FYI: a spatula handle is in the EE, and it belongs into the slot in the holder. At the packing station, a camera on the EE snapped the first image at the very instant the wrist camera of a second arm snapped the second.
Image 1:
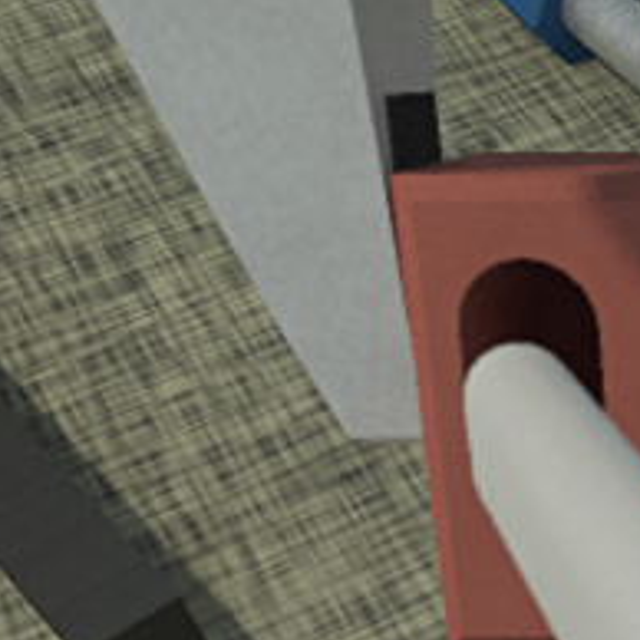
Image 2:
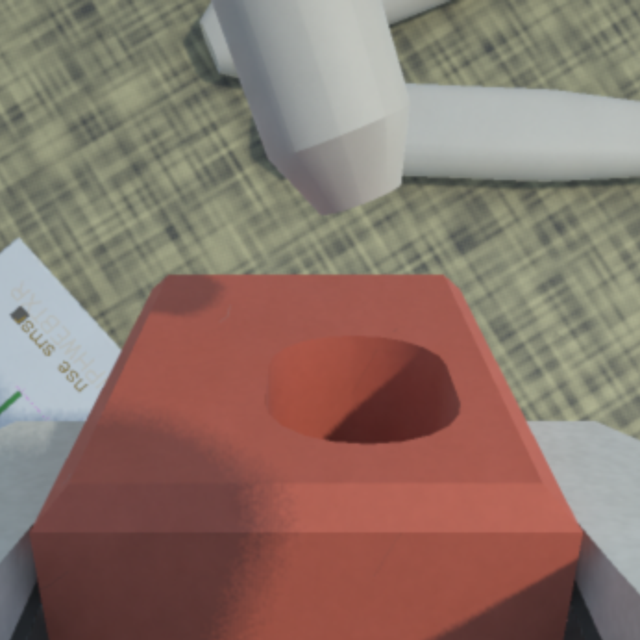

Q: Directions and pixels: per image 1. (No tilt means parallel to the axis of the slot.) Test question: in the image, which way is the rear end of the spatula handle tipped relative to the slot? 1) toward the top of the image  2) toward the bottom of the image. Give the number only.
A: 2
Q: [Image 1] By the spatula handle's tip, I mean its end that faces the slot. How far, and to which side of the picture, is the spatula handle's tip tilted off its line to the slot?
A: 20.2° to the left
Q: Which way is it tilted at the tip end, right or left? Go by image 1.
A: left
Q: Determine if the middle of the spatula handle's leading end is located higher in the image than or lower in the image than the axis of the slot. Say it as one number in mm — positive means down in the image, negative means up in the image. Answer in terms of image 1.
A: 2.5
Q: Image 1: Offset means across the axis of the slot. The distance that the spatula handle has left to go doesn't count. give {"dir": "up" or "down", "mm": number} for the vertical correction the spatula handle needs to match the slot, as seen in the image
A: {"dir": "up", "mm": 2.5}
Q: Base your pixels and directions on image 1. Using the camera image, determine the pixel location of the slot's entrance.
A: (532, 365)
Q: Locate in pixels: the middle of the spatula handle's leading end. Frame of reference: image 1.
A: (514, 421)
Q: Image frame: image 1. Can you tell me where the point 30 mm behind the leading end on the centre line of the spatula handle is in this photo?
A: (597, 543)
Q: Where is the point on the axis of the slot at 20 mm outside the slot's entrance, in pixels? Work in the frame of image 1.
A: (485, 412)
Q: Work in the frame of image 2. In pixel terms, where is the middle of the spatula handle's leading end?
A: (358, 195)
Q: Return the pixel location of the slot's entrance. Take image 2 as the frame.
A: (359, 382)
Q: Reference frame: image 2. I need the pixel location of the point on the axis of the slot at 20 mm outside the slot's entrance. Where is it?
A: (371, 32)
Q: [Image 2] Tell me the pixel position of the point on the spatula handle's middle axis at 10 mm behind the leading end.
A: (301, 19)
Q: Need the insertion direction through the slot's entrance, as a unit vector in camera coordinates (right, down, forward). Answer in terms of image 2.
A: [0.00, 0.86, 0.50]
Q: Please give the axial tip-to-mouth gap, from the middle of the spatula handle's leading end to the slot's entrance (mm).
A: 11.2 mm
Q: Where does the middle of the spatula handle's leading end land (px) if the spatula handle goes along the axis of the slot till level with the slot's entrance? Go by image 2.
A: (353, 368)
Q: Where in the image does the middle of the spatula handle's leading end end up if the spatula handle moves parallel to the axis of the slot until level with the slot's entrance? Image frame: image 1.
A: (538, 394)
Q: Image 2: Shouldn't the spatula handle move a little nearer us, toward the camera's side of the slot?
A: Yes
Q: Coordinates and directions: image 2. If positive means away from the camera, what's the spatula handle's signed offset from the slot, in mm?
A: +2.5 mm
